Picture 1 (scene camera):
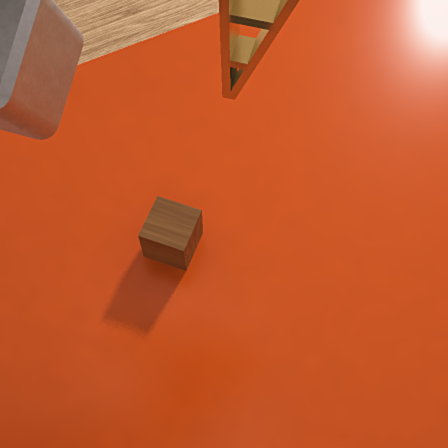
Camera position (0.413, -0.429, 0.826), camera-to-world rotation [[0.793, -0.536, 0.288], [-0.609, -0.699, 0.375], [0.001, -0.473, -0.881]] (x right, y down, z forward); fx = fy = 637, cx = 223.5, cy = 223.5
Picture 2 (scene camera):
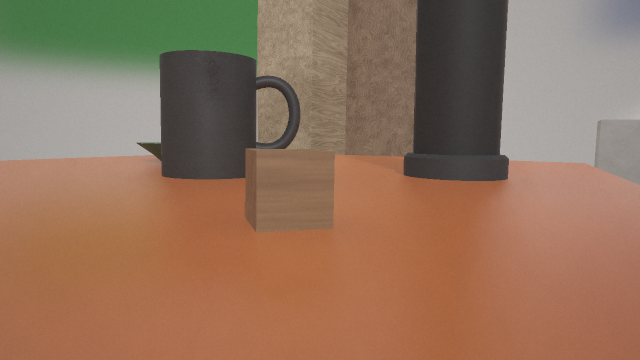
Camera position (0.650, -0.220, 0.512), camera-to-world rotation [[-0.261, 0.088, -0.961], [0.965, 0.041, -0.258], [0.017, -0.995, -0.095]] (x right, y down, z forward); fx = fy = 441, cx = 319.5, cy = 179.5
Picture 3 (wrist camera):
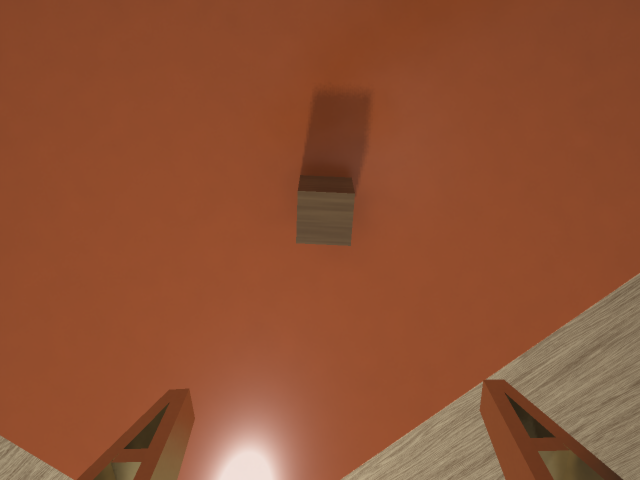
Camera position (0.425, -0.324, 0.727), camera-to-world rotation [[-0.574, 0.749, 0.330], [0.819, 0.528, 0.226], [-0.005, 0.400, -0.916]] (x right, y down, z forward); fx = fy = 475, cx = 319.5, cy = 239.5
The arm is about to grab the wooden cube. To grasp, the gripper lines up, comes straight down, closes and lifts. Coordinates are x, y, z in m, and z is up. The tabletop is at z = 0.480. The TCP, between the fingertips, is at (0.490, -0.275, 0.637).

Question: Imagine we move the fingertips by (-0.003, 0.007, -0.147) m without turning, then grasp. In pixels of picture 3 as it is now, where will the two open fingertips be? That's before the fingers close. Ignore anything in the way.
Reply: (276, 208) and (409, 203)

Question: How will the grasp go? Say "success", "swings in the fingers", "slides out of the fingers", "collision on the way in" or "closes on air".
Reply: success

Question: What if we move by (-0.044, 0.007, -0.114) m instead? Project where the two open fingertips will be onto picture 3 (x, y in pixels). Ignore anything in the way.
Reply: (320, 160) and (481, 154)

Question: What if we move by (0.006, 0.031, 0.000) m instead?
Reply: (285, 470) and (554, 462)
